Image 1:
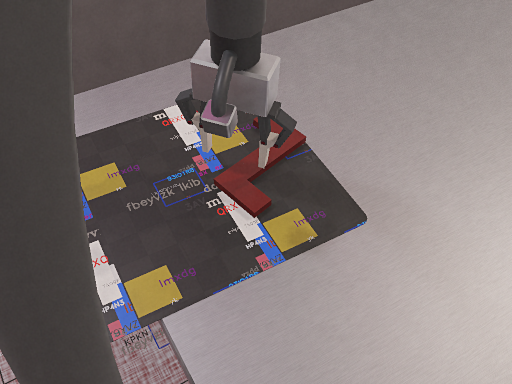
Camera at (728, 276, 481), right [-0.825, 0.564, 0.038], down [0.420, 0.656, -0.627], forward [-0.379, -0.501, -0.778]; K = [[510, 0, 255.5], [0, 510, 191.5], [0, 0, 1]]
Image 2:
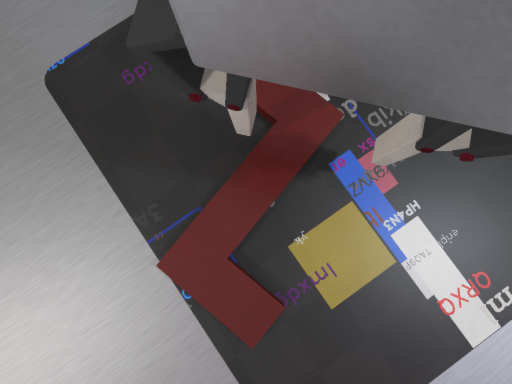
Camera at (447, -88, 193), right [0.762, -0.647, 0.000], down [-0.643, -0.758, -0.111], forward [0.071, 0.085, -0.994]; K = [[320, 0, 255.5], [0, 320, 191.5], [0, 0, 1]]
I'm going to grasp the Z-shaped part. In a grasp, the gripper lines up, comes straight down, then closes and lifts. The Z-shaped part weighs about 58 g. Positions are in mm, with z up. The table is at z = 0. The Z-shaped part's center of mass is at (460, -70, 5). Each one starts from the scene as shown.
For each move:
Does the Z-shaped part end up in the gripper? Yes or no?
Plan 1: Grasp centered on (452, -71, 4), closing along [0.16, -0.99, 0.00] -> Yes
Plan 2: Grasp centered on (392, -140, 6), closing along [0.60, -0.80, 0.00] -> No
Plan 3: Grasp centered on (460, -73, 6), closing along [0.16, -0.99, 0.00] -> Yes
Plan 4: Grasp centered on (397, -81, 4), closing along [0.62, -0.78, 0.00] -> No
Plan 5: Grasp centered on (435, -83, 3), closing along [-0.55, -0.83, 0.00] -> No
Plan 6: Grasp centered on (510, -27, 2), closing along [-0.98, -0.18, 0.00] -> Yes
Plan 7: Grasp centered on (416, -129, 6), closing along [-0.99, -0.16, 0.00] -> Yes
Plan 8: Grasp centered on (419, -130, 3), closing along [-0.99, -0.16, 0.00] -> Yes
